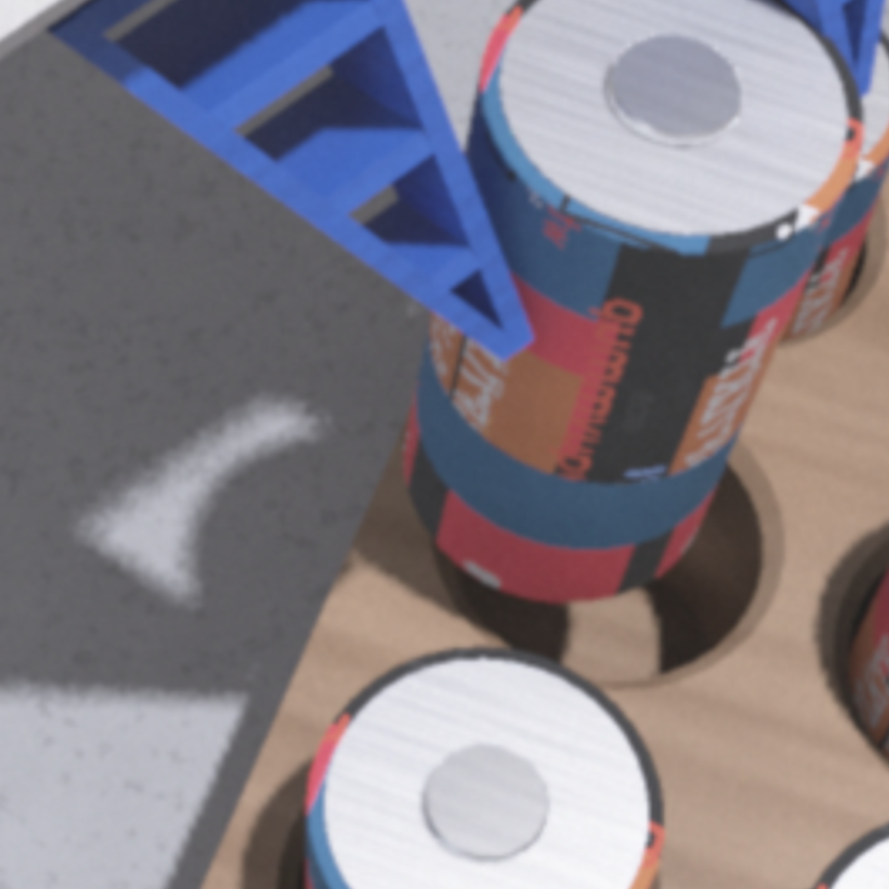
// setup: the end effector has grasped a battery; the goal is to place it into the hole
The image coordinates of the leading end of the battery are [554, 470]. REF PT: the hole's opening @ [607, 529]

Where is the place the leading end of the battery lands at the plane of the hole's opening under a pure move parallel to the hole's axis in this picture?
[547, 511]
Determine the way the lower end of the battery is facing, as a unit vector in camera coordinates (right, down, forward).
[-0.07, 0.50, 0.86]
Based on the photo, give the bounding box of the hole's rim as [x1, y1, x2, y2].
[448, 395, 765, 673]
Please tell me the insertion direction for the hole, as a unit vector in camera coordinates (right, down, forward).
[0.00, 0.49, 0.87]
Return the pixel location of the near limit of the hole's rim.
[578, 669]
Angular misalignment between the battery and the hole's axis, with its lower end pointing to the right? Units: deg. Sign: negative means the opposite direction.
-4
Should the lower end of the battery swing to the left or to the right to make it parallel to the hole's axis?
right
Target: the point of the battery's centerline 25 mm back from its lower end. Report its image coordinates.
[596, 337]
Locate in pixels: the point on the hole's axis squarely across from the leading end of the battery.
[616, 488]
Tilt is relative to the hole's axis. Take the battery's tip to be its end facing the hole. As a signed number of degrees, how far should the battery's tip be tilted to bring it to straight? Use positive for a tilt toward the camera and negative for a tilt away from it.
-2°
